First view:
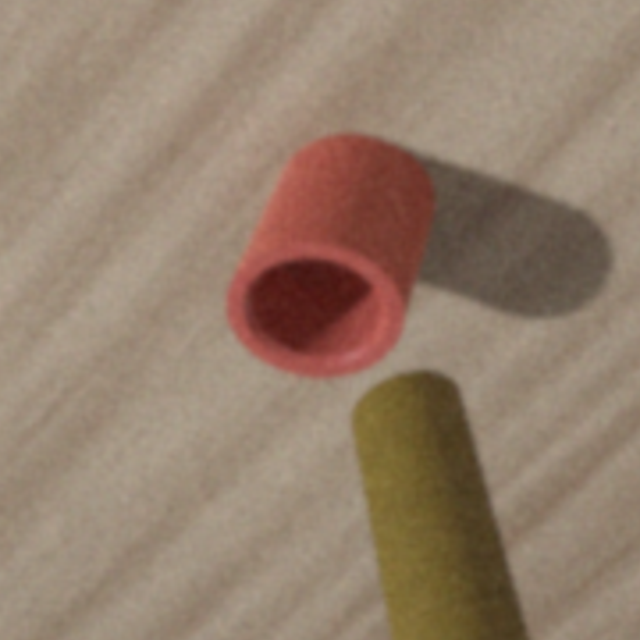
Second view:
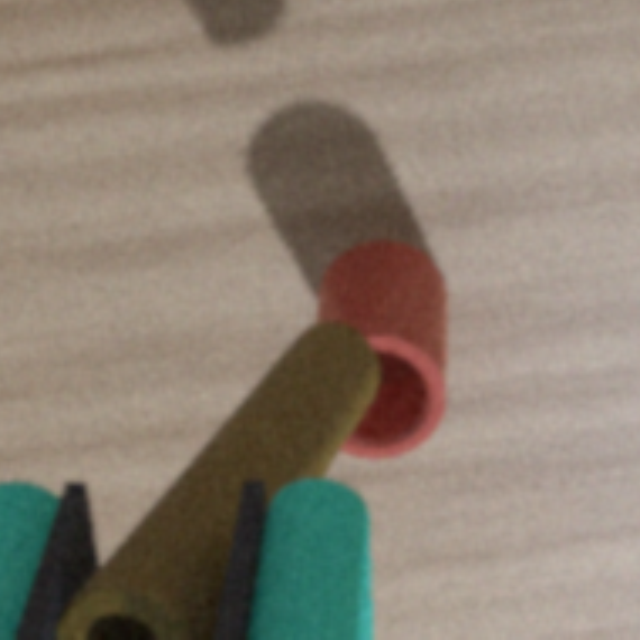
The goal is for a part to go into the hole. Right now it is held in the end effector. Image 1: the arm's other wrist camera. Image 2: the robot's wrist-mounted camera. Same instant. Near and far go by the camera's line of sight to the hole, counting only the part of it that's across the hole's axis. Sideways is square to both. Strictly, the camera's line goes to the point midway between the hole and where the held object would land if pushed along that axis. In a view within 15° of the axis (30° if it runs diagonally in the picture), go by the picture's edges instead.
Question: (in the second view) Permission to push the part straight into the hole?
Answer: No. Tilt the part's rear end 12 degrees right and 16 degrees away from the camera, pivoting on its tip. Shift the part 5.7 mm right and 11.0 mm away from the camera. Then guide it straight in.
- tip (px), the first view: (407, 409)
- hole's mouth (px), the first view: (315, 312)
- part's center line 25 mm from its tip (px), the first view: (454, 609)
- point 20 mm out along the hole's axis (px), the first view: (266, 447)
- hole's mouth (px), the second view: (374, 398)
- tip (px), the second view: (332, 369)
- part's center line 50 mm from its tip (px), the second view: (170, 594)
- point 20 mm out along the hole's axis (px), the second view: (363, 517)
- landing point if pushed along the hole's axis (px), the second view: (339, 322)
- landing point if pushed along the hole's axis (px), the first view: (421, 351)
